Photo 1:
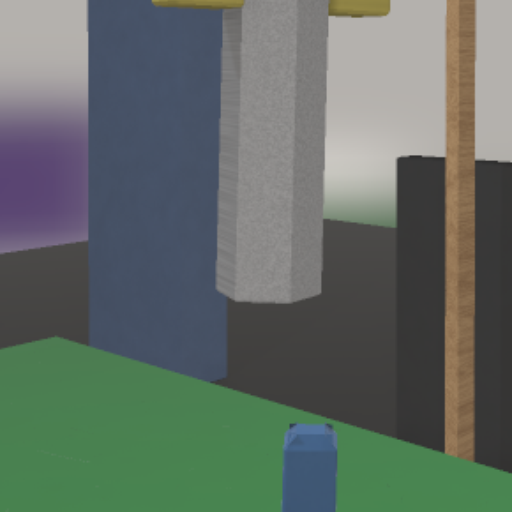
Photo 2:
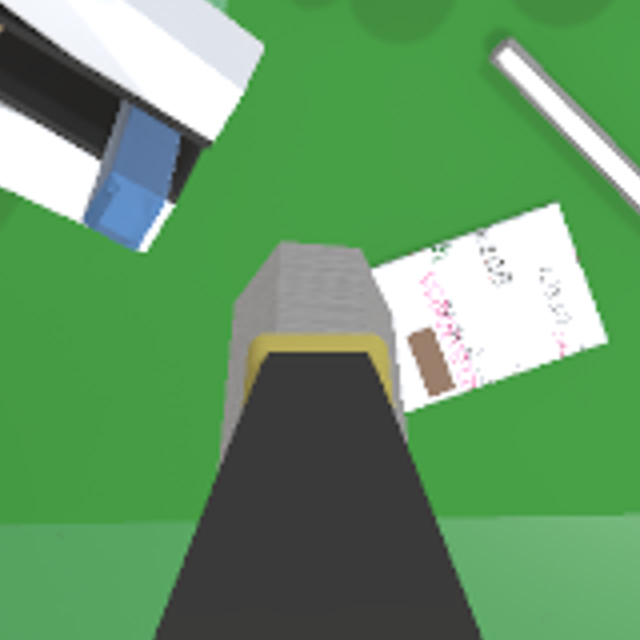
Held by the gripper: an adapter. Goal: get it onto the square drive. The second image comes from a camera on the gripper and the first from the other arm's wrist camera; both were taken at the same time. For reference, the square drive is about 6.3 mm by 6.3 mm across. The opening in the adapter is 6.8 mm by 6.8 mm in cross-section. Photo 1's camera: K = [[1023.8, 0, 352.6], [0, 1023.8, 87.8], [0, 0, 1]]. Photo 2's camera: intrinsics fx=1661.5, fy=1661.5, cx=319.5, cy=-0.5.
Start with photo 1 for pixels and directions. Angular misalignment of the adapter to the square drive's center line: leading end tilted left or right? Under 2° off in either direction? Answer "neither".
neither

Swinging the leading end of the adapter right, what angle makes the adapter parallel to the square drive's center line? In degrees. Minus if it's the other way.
0

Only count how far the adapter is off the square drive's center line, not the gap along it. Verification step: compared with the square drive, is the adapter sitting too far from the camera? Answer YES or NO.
YES

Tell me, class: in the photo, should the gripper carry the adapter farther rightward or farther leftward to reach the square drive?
It should carry it farther rightward.

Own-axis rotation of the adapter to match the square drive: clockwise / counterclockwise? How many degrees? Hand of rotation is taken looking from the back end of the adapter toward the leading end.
Clockwise, 26°

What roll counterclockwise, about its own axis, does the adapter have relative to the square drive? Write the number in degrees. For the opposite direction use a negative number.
26
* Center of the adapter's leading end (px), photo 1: [268, 293]
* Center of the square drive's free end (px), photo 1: [310, 429]
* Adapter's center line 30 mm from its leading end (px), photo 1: [274, 74]
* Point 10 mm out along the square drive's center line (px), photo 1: [313, 346]
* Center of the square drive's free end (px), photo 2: [122, 217]
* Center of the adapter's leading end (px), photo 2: [314, 307]
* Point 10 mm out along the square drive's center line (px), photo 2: [110, 258]
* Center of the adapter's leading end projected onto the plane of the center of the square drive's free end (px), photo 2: [313, 253]
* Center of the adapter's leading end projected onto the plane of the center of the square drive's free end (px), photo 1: [266, 382]
